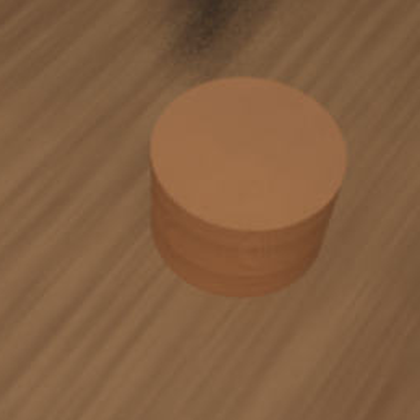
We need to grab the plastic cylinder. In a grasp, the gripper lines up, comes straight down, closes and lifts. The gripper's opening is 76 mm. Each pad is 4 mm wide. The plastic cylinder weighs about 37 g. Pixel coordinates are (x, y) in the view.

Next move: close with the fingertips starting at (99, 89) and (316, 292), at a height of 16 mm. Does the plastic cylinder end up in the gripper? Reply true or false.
true
